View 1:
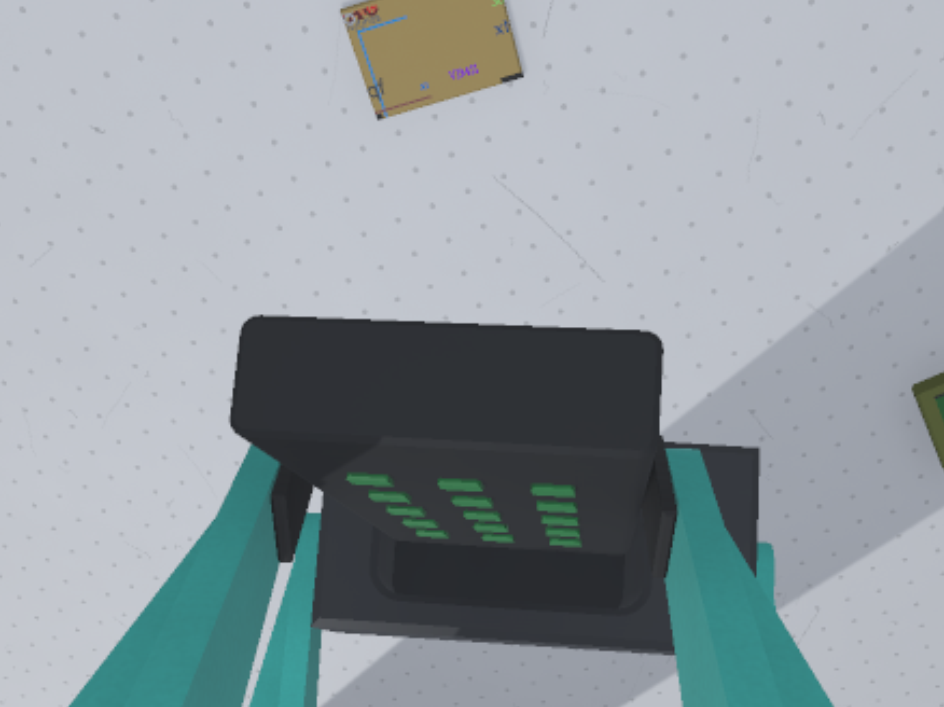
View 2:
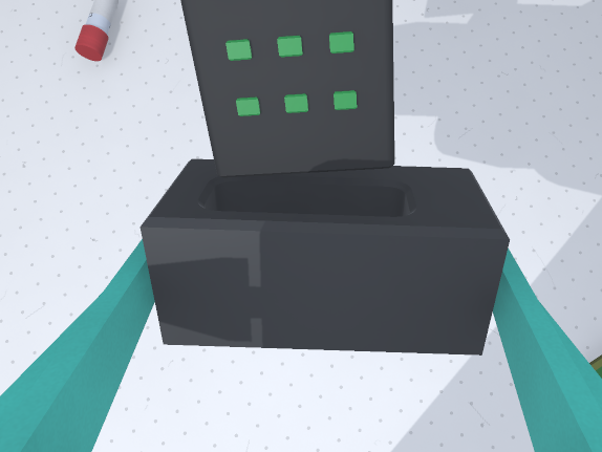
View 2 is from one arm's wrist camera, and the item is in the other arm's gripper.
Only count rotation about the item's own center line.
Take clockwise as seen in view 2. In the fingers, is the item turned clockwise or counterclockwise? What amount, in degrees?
Clockwise, 2°
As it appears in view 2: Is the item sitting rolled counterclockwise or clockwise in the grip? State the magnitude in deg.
Clockwise, 2°
